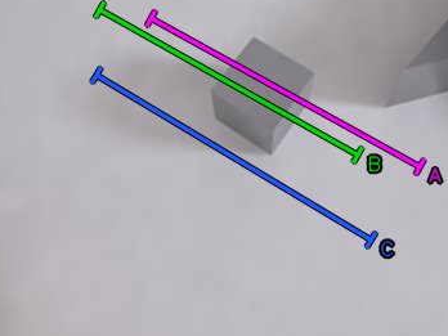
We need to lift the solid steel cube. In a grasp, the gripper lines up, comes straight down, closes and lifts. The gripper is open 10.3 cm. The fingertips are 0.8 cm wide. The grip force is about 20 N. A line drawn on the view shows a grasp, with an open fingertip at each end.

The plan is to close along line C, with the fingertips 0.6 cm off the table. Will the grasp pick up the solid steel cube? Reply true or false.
false
